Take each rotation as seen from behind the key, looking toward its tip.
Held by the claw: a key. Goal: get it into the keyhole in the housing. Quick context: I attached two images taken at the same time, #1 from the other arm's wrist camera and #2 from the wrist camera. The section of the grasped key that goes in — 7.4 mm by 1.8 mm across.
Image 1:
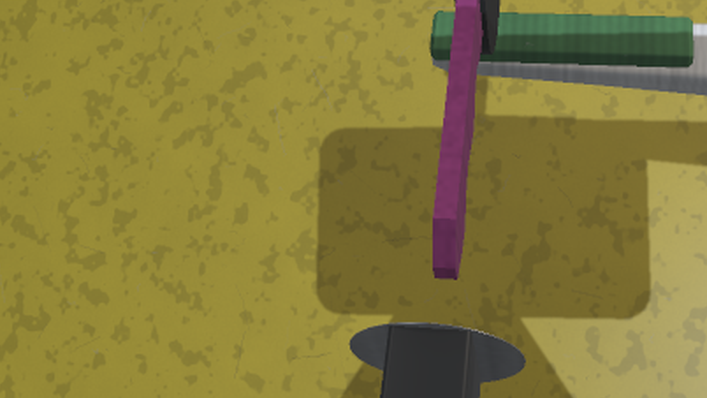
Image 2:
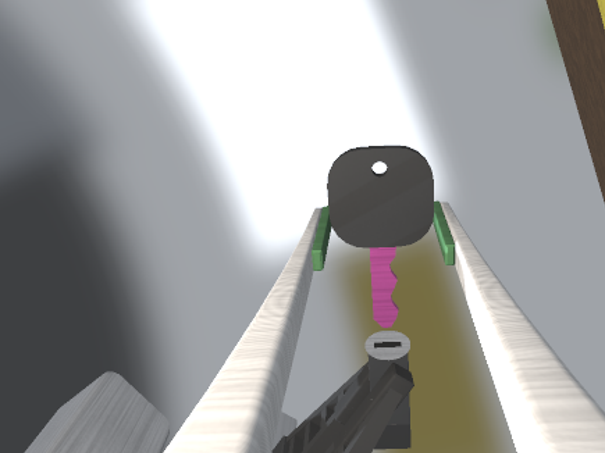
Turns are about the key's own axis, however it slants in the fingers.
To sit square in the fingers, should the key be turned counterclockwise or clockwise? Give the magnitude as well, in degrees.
0°
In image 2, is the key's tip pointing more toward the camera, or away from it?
Away
